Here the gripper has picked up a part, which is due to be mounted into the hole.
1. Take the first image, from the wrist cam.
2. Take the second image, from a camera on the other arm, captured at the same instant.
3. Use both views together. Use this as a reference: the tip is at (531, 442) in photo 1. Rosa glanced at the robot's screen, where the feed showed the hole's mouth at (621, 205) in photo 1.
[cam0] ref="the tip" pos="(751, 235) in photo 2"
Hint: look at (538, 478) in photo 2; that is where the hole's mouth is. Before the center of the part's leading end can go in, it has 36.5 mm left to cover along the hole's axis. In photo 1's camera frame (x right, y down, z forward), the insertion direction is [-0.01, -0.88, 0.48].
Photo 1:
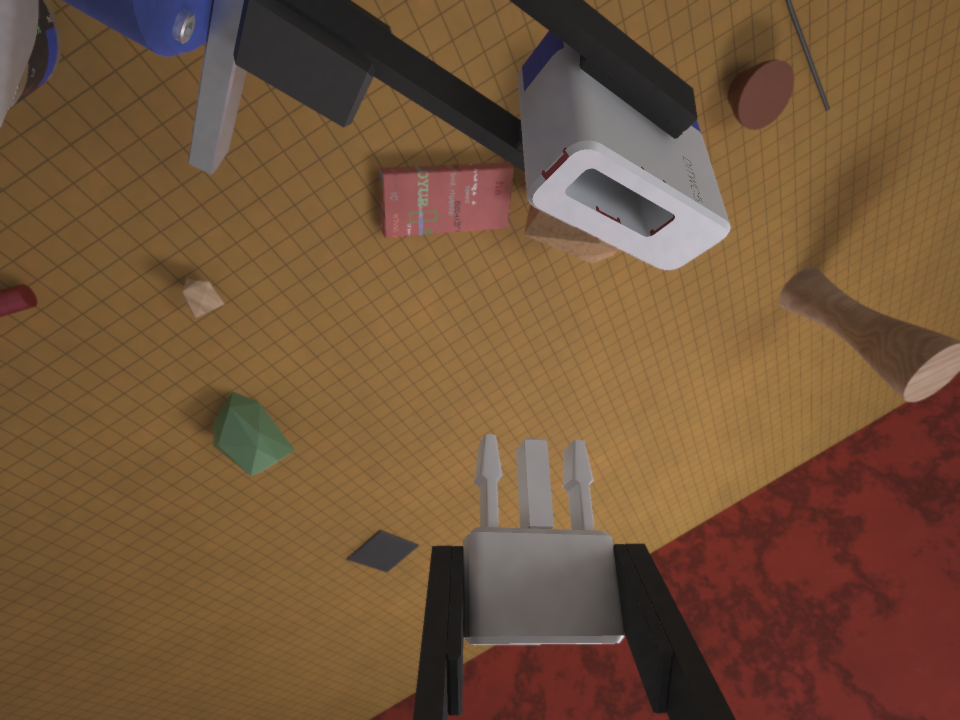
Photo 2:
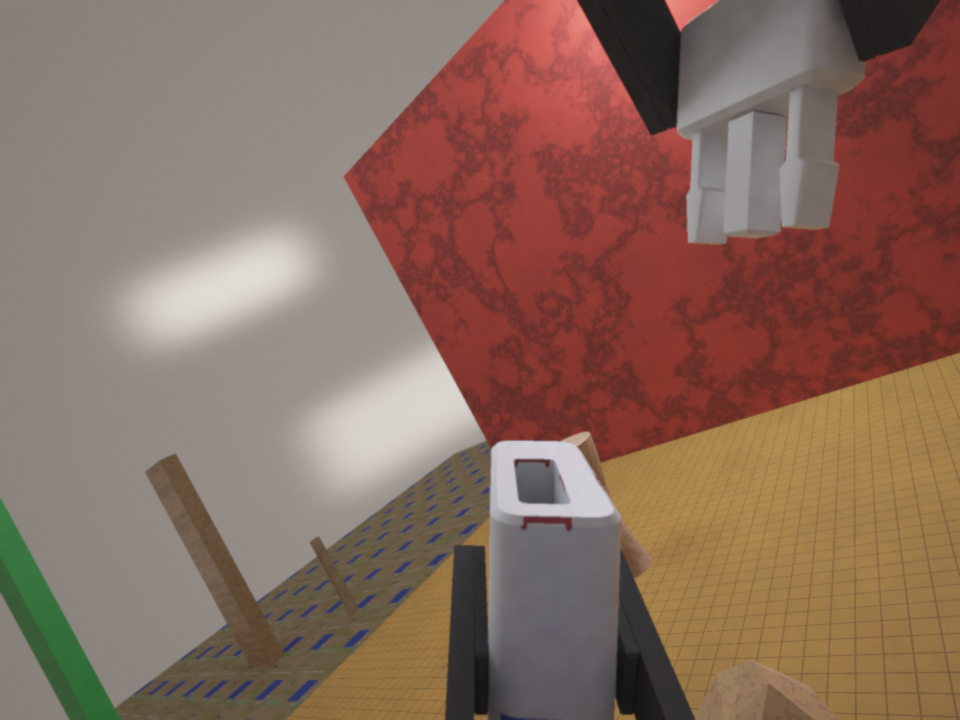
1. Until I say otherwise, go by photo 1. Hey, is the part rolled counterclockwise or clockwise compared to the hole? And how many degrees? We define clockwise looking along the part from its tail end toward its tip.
22 deg counterclockwise

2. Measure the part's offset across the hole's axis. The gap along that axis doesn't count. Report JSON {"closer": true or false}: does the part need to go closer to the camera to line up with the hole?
{"closer": true}

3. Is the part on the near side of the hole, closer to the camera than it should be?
No

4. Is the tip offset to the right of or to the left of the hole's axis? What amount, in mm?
21.5 mm left

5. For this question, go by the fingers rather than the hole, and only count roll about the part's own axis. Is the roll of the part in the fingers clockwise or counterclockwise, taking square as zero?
clockwise

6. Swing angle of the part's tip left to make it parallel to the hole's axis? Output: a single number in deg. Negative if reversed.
0
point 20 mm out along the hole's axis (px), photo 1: (638, 295)
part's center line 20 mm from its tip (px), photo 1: (538, 553)
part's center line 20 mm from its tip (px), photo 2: (759, 91)
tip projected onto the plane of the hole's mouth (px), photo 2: (737, 483)
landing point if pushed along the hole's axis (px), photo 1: (520, 287)
